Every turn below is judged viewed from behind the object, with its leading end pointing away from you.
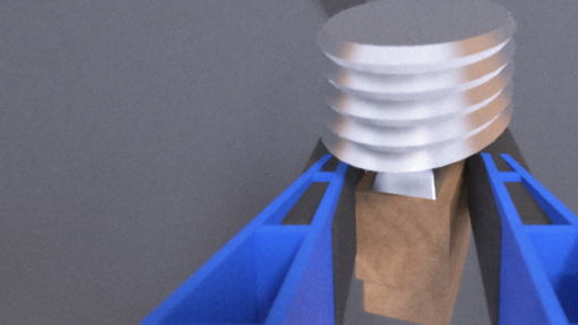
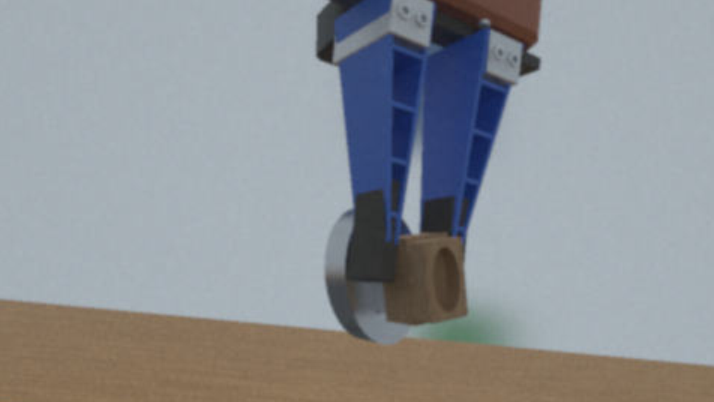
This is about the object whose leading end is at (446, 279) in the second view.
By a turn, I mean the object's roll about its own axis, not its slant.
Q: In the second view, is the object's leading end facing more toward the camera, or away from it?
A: Toward
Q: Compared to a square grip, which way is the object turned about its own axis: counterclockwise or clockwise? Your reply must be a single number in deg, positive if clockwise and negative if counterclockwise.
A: 15.1
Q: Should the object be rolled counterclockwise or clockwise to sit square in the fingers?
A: Counterclockwise
